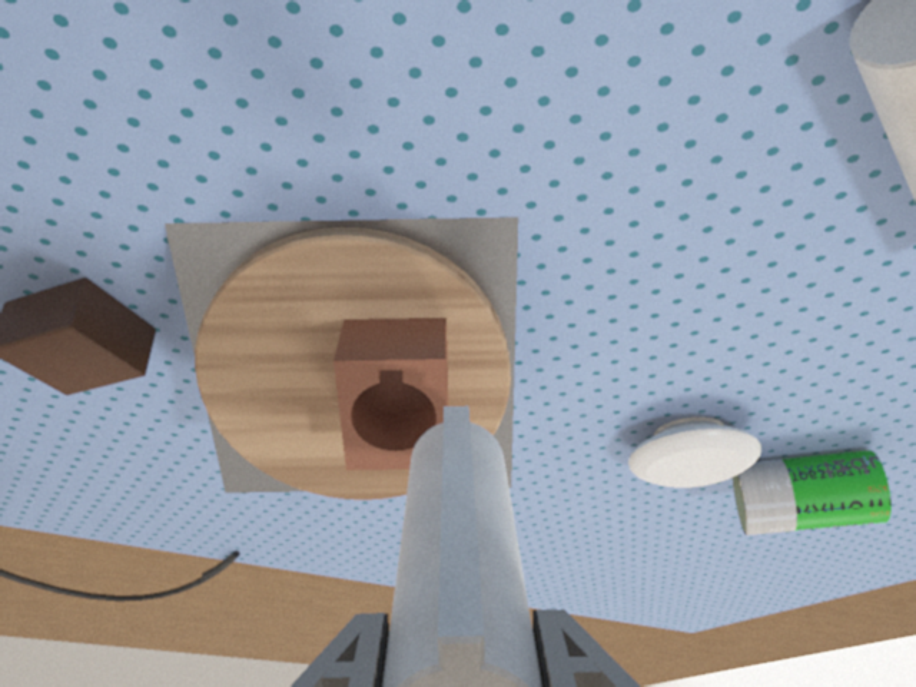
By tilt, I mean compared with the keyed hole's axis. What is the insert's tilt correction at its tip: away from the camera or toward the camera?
The tip needs 15° toward the camera.

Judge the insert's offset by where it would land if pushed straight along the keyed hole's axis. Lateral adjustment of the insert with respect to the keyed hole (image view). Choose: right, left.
Left

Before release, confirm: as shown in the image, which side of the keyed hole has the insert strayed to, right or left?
Right

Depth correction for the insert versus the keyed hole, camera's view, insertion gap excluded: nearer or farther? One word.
farther

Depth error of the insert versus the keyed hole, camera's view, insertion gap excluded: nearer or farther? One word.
nearer
